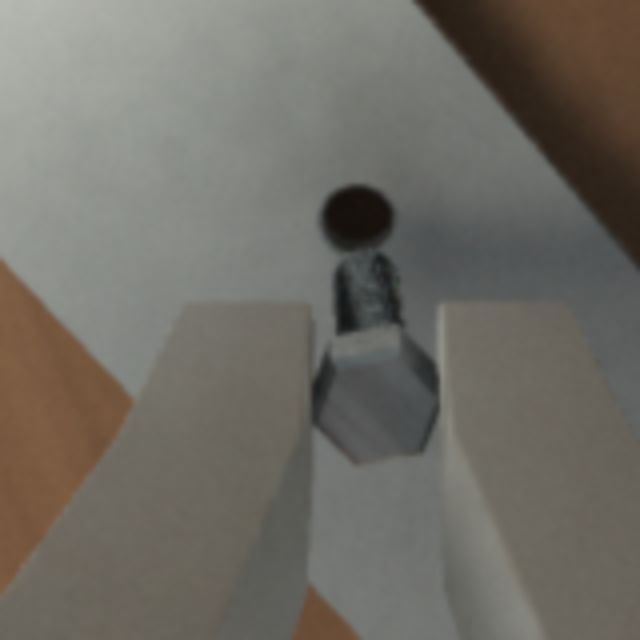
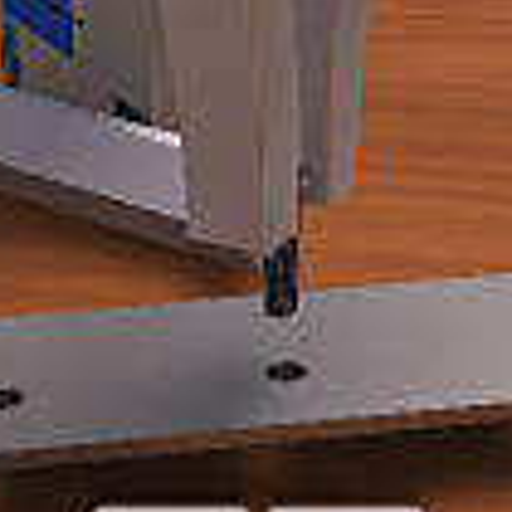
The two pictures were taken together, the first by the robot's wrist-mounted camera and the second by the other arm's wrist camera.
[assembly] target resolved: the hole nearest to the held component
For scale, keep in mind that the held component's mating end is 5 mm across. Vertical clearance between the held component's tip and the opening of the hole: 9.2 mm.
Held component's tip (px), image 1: (365, 277)
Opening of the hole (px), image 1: (357, 221)
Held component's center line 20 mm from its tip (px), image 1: (377, 406)
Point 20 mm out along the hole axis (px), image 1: (355, 337)
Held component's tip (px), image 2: (280, 310)
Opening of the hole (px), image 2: (285, 370)
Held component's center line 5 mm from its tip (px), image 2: (280, 277)
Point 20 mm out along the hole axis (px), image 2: (286, 236)
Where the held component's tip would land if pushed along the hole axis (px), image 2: (280, 371)
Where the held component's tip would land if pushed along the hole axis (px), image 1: (366, 227)

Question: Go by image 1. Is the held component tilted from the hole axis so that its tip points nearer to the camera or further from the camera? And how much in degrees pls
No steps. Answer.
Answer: Further, 1 deg

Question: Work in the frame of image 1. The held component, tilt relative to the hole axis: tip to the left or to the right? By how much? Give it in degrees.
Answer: Left, 2 deg

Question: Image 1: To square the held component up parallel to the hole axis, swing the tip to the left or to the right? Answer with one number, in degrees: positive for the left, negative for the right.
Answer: -2
